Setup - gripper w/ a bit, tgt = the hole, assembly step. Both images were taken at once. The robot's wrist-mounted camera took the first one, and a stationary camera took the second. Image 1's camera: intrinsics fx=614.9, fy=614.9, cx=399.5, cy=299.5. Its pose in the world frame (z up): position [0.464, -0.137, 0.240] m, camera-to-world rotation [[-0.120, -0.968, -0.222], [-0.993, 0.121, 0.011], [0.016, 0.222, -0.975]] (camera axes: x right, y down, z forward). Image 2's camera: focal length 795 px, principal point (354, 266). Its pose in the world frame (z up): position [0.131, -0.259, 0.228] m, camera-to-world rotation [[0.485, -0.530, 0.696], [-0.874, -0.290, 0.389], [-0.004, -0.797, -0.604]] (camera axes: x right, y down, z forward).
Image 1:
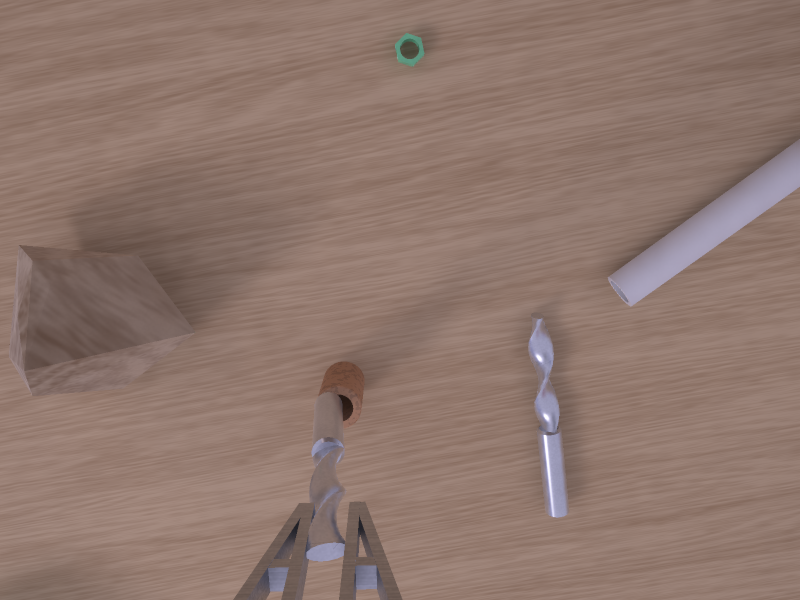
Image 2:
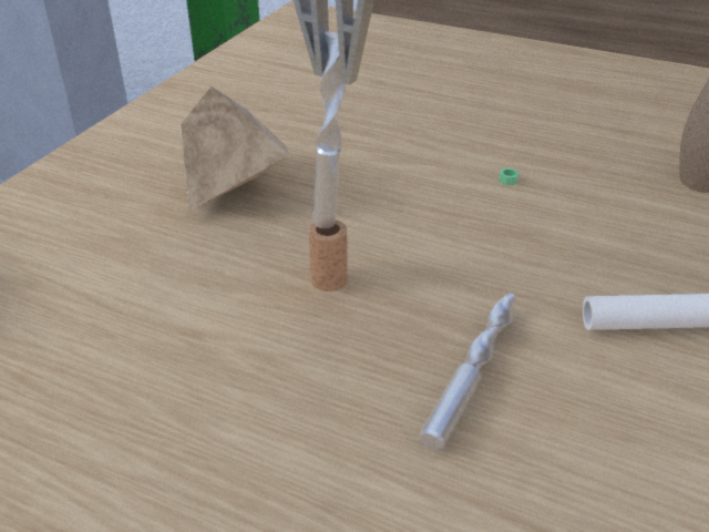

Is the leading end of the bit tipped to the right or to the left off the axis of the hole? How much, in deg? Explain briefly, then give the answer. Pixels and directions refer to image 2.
Leading end at (323, 223)
50 mm back along its center line: (330, 124)
If it were straight, that would be at (320, 121)
The difference has a component of 9.3 px to the right
At about 2.47 px/mm, that's 9.3 / 2.47 = 3.8 mm
Its tail end leans asin(3.8 / 50) = 4° that way, so its leading end points to the left
Answer: left, 4°

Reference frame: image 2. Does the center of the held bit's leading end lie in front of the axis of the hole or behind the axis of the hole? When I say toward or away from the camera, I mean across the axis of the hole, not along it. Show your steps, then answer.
Image 2: leading end at (323, 223), hole at (327, 228)
Image 1: leading end at (328, 404), hole at (338, 408)
Let g be the gap along the axis, d the offset away from image 2's camera, and s the offset to the right in image 2
s ≈ -1.6 mm
In image 2 it looks 2.5 mm out along the axis: 0.82 g + 0.57 d = 2.5
In image 1 it looks -0.8 mm out along the axis: 0.39 g - 0.58 d - 0.71 s = -0.8
Solving: g = 0.5 mm, d = 3.7 mm
Answer: behind

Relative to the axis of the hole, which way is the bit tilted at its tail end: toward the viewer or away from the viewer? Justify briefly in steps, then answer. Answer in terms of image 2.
If it were straight, the bit would be seen about 56° from end-on
It's seen about 53° from end-on
Its tail end leans 56 - 53 = 3° toward the viewer, so its leading end points away from the viewer
Answer: toward
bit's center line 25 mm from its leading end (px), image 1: (328, 433)
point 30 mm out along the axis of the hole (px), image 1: (330, 445)
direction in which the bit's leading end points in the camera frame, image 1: [-0.11, -0.22, 0.97]
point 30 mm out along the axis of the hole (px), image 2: (326, 169)
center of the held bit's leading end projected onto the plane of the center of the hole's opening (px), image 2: (323, 224)
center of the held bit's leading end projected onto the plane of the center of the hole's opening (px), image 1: (328, 403)
